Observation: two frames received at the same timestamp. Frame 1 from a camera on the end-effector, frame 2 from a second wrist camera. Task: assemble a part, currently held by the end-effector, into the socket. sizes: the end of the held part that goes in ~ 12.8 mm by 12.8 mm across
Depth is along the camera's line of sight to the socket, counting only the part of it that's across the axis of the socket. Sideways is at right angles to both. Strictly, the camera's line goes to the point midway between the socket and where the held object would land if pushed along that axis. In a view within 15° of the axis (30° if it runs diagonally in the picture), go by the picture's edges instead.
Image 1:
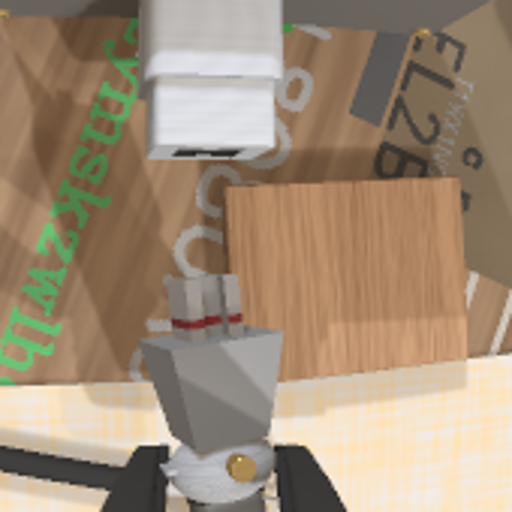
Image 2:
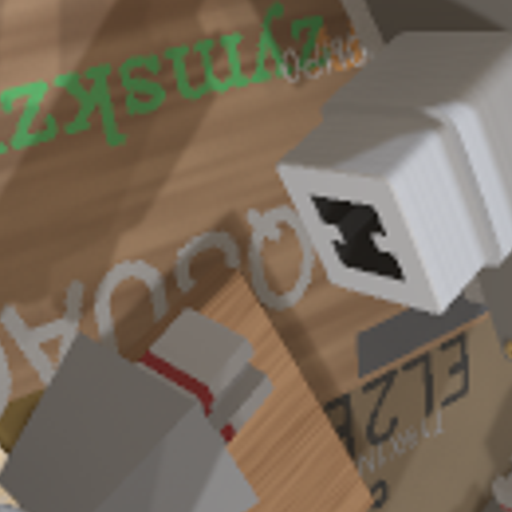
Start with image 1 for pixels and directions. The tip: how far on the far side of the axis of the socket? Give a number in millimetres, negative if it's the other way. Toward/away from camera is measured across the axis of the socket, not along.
+1
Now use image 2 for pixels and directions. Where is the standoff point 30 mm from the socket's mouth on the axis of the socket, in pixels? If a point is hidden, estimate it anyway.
[232, 361]
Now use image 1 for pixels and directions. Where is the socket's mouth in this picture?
[206, 153]
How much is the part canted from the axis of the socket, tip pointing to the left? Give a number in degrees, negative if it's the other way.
+6
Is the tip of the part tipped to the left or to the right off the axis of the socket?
left
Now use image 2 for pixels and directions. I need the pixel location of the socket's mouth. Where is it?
[357, 237]
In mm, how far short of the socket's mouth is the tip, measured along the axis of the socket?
29 mm
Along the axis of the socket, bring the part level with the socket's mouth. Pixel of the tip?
[351, 230]
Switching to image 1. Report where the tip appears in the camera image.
[201, 276]
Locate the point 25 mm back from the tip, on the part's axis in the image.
[212, 381]
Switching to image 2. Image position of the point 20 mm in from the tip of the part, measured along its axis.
[143, 446]
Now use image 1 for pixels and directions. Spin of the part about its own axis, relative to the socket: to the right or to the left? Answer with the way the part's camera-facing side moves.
right
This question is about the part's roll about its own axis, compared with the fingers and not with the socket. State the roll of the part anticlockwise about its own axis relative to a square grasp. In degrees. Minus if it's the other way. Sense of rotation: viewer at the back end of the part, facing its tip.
-22
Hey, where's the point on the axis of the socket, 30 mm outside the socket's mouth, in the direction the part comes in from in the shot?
[207, 282]
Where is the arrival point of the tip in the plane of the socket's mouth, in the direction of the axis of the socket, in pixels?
[200, 153]
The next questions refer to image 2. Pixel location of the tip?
[231, 347]
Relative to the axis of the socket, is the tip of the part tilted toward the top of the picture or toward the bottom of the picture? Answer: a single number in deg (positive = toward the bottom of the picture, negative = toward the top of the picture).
-5
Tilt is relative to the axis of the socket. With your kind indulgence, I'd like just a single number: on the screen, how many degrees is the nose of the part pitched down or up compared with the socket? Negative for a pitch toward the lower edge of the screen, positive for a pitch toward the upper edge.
+5°
